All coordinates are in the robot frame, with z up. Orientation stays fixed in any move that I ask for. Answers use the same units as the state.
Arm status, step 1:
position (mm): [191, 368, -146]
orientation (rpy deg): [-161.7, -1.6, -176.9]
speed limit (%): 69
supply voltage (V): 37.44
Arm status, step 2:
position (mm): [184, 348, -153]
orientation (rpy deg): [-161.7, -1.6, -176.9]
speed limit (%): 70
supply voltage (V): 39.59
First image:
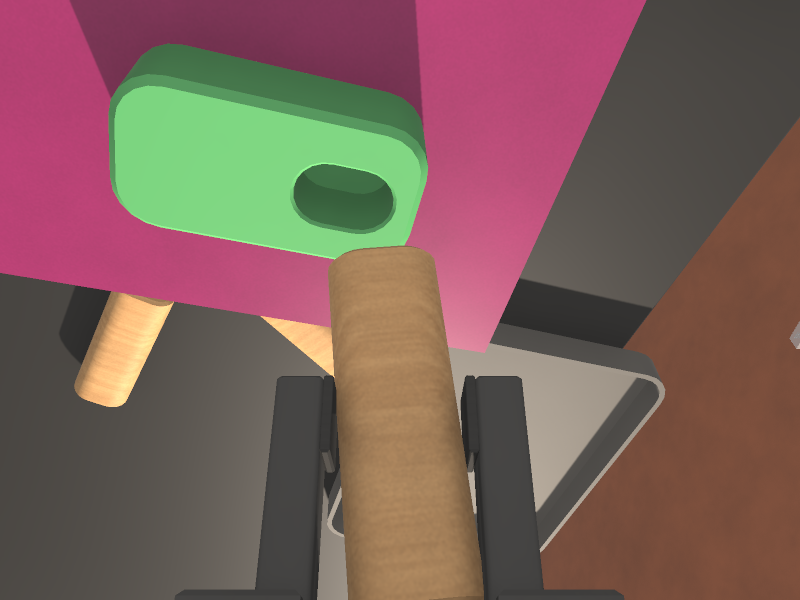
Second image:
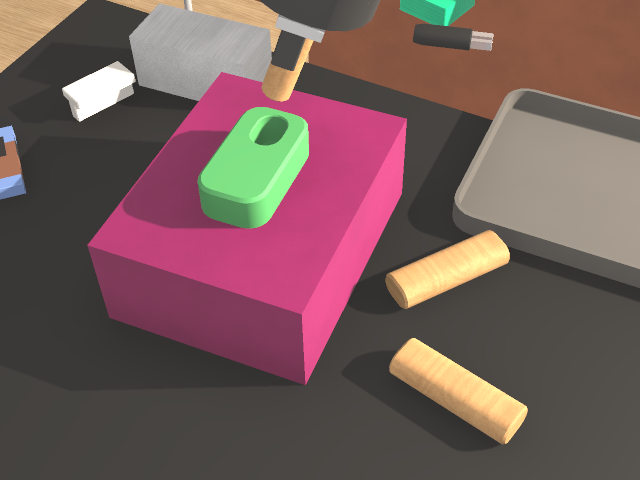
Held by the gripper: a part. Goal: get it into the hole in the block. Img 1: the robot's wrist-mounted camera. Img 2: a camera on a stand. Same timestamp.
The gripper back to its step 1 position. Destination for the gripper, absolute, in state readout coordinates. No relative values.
[191, 368, -146]
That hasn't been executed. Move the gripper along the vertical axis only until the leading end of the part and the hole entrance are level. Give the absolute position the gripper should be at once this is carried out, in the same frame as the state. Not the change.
[184, 348, -174]
